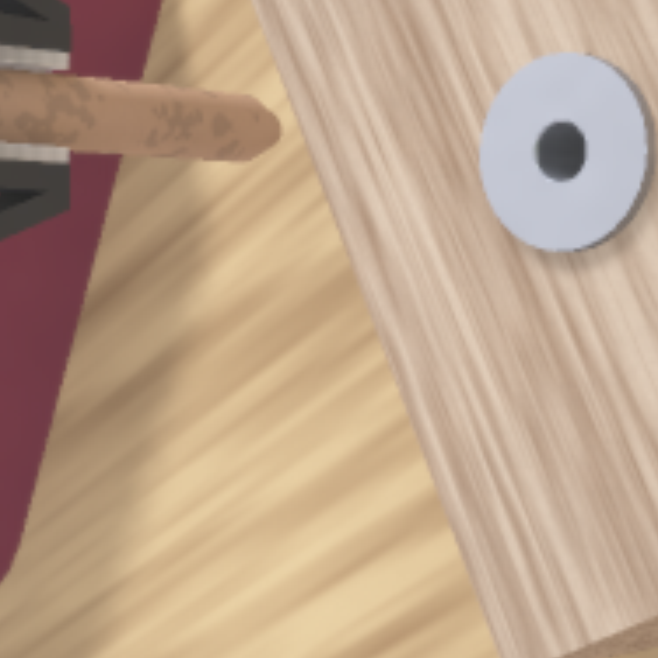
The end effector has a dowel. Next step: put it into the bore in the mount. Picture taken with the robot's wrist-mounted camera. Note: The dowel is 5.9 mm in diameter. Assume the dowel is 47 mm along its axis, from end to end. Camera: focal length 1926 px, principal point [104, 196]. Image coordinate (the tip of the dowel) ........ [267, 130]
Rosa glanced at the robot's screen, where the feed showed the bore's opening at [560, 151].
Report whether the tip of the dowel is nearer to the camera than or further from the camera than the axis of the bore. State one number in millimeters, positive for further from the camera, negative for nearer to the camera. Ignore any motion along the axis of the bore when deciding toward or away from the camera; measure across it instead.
-1.5
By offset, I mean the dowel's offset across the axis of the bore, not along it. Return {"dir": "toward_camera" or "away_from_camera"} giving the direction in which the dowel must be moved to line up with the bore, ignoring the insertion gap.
{"dir": "away_from_camera"}
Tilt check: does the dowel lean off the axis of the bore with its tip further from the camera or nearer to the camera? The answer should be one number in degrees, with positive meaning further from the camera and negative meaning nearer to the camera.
5
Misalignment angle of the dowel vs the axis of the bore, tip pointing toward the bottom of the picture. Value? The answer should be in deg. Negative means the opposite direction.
0
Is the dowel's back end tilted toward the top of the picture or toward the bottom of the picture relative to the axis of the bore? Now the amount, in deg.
0°
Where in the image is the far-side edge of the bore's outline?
[535, 149]
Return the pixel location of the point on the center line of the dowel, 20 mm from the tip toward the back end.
[110, 116]
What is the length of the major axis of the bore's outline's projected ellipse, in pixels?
60
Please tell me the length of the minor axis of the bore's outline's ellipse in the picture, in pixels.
50
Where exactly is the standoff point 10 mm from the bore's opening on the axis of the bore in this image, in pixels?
[500, 146]
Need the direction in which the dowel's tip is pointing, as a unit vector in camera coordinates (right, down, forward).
[0.69, 0.03, 0.73]
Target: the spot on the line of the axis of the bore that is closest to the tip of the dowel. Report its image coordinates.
[255, 124]
